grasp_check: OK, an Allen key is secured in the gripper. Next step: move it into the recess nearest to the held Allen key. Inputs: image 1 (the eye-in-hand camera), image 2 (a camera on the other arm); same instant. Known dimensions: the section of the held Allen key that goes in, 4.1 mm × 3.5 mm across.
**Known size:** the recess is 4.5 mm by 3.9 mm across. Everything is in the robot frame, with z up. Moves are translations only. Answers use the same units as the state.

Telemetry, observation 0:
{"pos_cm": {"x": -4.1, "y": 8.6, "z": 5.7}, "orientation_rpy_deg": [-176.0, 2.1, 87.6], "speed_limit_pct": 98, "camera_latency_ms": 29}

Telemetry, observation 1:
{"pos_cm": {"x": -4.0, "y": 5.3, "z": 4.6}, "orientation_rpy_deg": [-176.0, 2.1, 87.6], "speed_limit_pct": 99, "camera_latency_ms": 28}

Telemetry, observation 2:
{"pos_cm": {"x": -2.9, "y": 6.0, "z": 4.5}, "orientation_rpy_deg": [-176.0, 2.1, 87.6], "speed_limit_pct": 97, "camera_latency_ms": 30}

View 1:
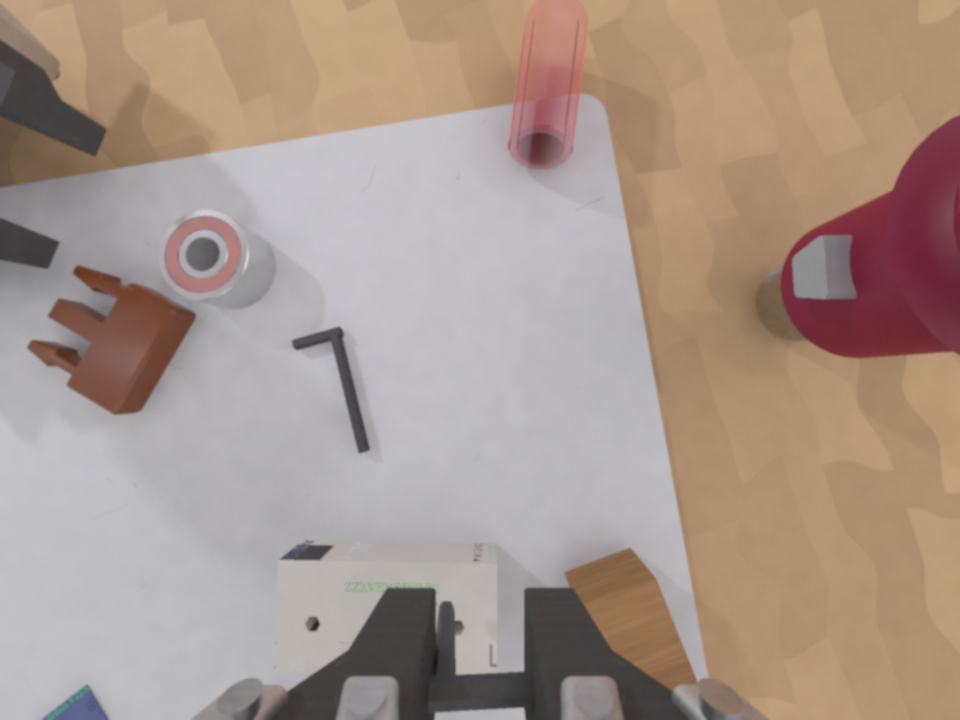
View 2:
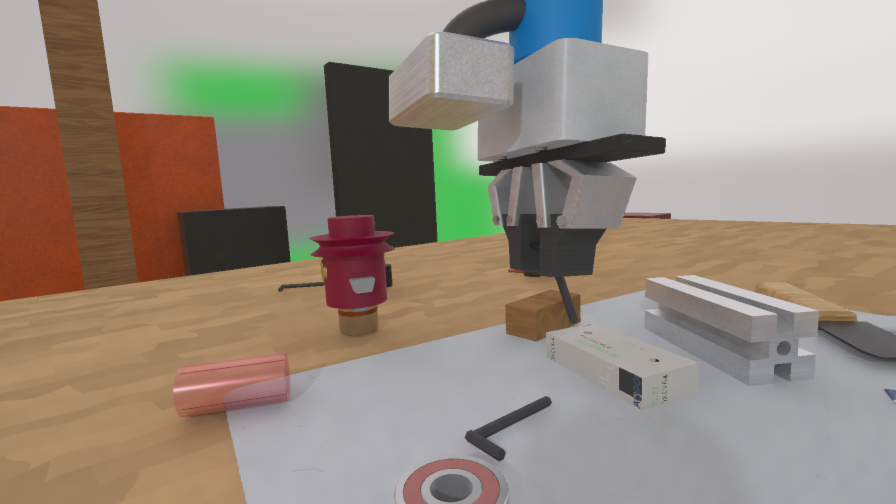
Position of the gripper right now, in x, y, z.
{"x": -2.9, "y": 6.0, "z": 4.5}
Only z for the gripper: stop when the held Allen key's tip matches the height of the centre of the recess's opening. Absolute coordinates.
{"x": -2.9, "y": 6.0, "z": 3.7}
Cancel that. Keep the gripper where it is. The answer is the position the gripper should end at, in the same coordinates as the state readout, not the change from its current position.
{"x": -2.9, "y": 6.0, "z": 4.5}
